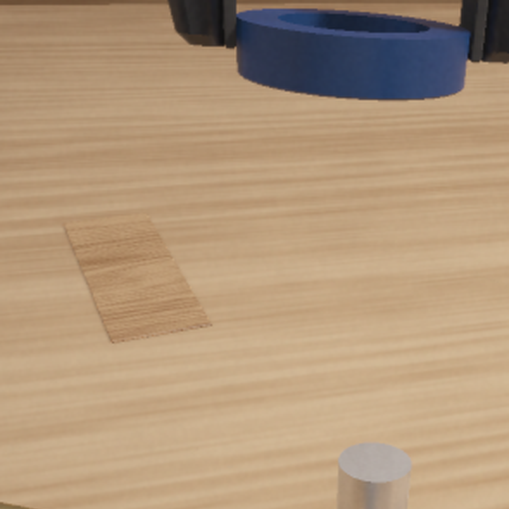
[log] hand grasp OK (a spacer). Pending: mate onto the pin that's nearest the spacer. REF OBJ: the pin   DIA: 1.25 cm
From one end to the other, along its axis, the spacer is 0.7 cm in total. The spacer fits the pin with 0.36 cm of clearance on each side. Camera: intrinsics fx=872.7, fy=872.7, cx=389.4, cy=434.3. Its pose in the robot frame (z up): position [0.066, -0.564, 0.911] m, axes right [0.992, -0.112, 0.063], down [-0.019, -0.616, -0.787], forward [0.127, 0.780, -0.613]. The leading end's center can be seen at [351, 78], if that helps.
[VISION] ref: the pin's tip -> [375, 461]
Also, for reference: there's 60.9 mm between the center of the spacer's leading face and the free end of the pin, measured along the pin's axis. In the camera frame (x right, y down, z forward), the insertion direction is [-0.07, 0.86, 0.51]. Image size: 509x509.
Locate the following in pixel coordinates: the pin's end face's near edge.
[374, 482]
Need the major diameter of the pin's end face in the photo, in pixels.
73
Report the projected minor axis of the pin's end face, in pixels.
39
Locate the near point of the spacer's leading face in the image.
[347, 99]
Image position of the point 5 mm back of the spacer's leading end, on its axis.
[353, 38]
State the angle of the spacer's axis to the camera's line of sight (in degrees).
81
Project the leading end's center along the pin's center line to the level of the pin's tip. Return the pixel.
[333, 462]
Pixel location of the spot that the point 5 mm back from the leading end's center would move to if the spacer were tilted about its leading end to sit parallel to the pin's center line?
[353, 38]
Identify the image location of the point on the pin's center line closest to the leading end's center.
[403, 81]
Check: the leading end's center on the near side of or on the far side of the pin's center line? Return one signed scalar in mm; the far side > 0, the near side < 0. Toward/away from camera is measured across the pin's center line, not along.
-0.9
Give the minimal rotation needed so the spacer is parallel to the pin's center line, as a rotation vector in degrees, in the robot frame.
[0, 0, 0]
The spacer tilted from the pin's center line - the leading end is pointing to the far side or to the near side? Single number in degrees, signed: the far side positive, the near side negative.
0
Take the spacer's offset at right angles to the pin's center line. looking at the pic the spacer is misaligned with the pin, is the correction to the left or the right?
to the right
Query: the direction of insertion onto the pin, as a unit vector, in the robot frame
[-0.02, -0.12, -0.99]
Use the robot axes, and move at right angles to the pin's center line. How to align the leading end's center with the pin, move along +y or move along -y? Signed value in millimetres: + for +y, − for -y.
0.1
